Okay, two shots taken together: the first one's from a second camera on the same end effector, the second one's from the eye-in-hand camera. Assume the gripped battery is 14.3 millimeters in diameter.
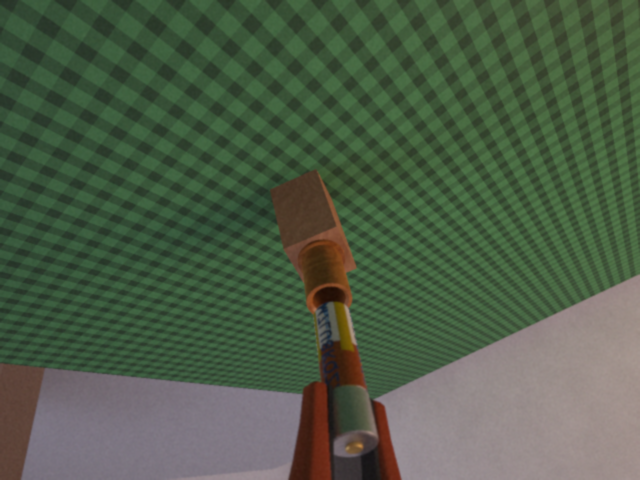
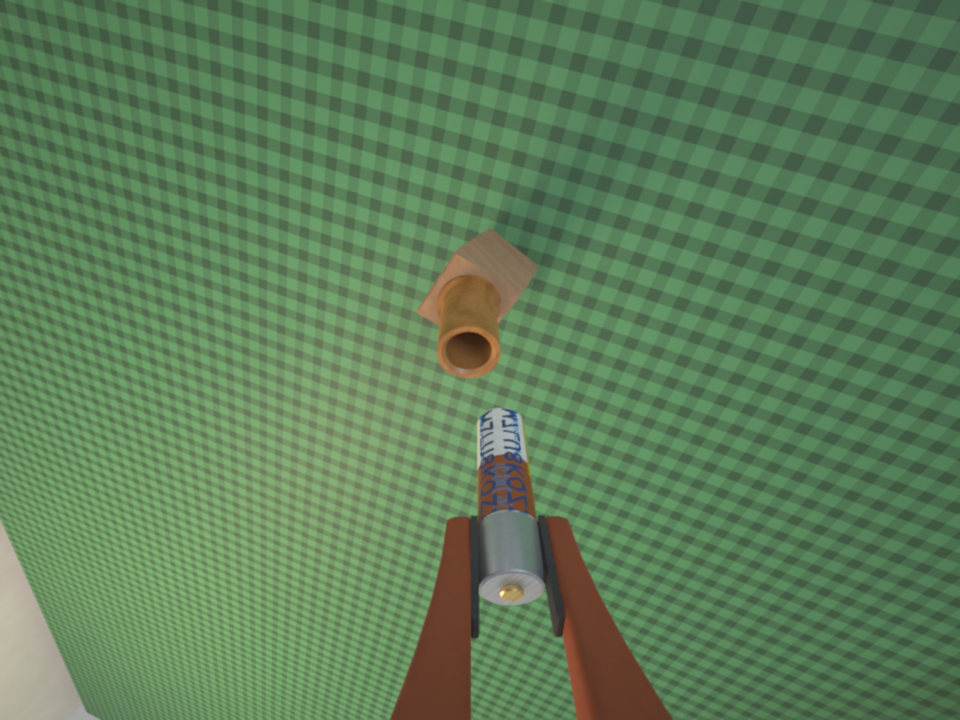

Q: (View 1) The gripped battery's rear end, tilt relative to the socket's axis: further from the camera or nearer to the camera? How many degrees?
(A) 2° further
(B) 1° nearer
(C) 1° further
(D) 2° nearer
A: A

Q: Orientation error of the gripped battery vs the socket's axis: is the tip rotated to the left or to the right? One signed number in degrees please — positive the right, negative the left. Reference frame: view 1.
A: 1

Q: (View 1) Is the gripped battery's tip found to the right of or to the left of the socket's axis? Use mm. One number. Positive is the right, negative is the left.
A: -0.2

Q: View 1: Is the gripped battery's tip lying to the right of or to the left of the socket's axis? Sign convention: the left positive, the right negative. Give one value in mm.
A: 0.2

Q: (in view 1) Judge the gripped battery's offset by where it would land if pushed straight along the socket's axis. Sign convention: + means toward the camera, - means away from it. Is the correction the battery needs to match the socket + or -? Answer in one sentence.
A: The correction is -.
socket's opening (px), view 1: (329, 301)
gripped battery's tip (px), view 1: (331, 314)
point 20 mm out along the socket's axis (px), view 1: (335, 333)
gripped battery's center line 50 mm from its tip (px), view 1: (353, 445)
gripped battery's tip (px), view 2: (500, 424)
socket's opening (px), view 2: (468, 353)
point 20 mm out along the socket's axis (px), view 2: (468, 393)
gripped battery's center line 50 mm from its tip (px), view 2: (511, 589)
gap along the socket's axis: 22.8 mm
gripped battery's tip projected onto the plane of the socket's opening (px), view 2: (496, 377)
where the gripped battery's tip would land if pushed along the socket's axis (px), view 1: (324, 277)
